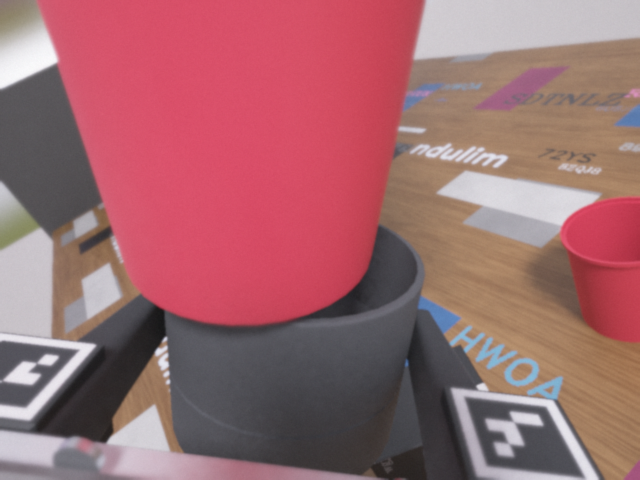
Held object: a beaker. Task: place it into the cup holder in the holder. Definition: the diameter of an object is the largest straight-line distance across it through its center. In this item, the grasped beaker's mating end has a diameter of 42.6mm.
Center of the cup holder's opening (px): x=296, y=248
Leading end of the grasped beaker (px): x=252, y=239
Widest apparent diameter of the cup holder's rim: 248 px
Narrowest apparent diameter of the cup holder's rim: 113 px
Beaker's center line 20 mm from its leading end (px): x=247, y=131
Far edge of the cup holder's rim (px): x=294, y=205
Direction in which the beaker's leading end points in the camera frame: [-0.05, 0.83, 0.56]
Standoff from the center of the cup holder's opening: 4.9 mm
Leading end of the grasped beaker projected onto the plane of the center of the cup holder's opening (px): x=251, y=263
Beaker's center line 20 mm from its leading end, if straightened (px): x=255, y=126

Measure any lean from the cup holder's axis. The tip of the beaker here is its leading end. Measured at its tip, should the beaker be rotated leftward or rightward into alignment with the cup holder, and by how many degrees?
Leftward, 3°

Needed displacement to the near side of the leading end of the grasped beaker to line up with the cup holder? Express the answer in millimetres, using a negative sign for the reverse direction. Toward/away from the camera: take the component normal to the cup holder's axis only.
-7.3

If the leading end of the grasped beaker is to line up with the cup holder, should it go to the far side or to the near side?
Far side

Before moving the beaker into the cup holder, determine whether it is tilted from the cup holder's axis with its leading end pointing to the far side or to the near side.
Far side

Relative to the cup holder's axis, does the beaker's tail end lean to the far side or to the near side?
Near side
